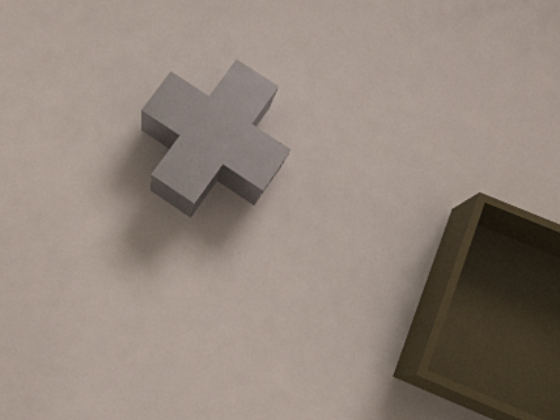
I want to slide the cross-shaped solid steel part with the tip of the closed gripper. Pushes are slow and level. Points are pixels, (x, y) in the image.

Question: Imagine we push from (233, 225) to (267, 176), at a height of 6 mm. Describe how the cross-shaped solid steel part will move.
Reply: It slides, and turns counterclockwise by about 30° (seen from above).
